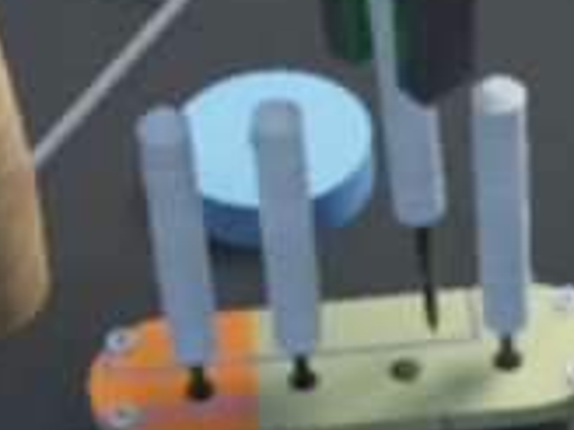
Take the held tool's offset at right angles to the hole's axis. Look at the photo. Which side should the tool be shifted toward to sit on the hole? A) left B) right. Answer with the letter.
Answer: A
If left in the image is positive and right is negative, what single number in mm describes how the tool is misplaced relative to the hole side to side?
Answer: -5 mm
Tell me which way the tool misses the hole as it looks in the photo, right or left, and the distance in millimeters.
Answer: Right, 5 millimeters
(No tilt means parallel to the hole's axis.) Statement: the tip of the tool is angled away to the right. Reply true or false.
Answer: true
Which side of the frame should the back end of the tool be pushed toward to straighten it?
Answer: Right
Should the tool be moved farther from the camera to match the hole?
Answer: No
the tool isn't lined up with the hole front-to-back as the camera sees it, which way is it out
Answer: back, away from the camera
